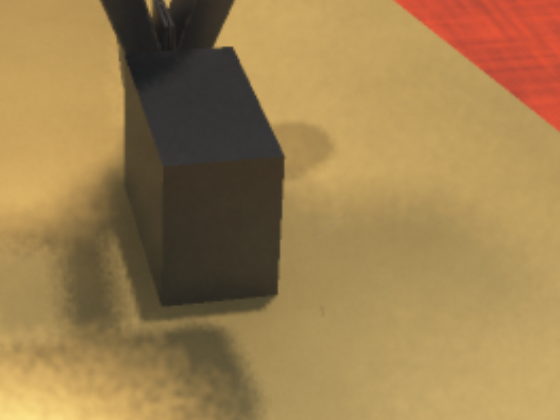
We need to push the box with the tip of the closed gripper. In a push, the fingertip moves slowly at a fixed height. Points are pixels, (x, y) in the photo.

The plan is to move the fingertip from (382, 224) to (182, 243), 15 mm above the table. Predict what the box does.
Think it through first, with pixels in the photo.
In the photo, it goes mostly left.
The center of mass is at (198, 171). Projected to the push's height, it's at (198, 191).
The push's line passes below the center of mass.
Pushing left, below the center of mass, turns it clockwise.
Answer: It slides, and turns clockwise by about 55° (seen from above).
